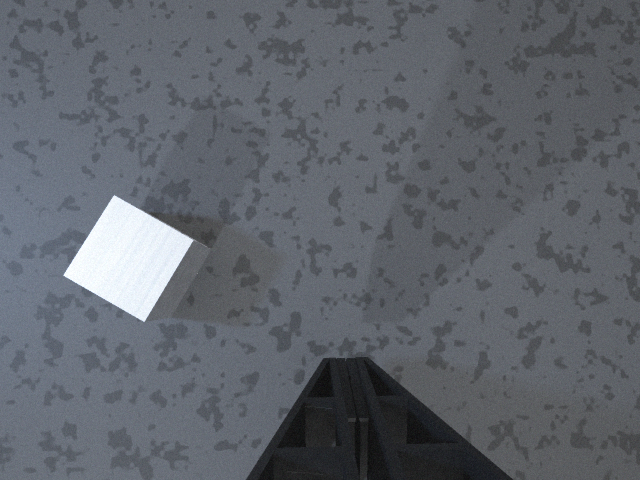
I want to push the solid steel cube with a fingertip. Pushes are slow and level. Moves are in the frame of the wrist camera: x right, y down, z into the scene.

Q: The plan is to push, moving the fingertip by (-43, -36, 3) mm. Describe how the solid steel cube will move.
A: It slides, and turns counterclockwise by about 25° (seen from above).
